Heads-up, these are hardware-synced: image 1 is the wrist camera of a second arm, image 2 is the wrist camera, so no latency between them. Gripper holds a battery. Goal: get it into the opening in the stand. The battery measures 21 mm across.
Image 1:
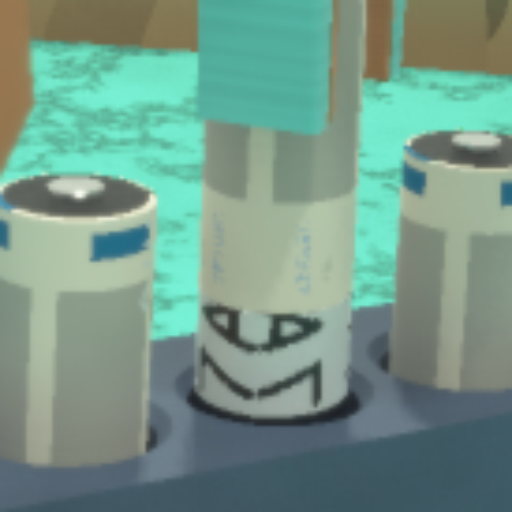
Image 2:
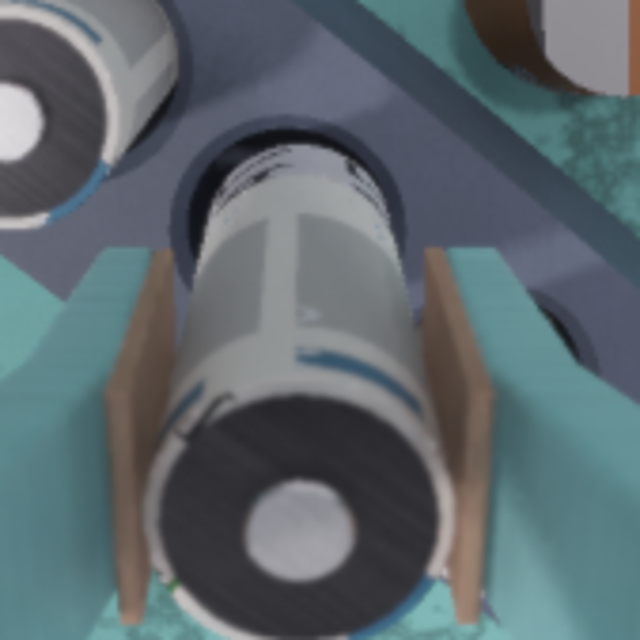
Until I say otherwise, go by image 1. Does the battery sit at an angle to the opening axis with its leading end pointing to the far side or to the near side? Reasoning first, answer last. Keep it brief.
If it were straight, the battery would be seen about 69° from end-on
It's seen about 67° from end-on
Its back end leans 69 - 67 = 2° to the near side, so its leading end points to the far side
Final answer: Far side
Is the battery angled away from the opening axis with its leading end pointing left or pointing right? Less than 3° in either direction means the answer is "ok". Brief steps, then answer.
Leading end at (271, 388)
30 mm back along its center line: (280, 180)
If it were straight, that would be at (283, 178)
The difference has a component of 2.8 px left
At about 7.41 px/mm, that's 2.8 / 7.41 = 0.4 mm
Its back end leans asin(0.4 / 30) = 1° that way, so its leading end points right
Final answer: ok
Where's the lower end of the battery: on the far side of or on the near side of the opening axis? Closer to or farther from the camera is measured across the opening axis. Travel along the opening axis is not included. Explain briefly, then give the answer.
Image 1: leading end at (271, 388), opening at (274, 388)
Image 2: leading end at (299, 233), opening at (287, 232)
Let g be the gap along the axis, d the offset away from image 1's camera, and s the offset to the right in image 1
s ≈ -0.4 mm
In image 1 it looks 0.0 mm out along the axis: 0.93 g + 0.36 d = 0.0
In image 2 it looks 1.3 mm across the axis (right is positive): -0.88 d - 0.48 s = 1.3
Solving: g = 0.5 mm, d = -1.3 mm
Final answer: Near side
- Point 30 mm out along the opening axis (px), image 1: (286, 179)
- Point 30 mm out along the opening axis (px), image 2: (274, 319)
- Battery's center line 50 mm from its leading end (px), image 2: (299, 405)
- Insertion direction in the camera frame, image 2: [0.05, -0.35, 0.94]
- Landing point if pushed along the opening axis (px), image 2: (299, 232)
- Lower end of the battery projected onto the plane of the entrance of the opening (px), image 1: (271, 391)
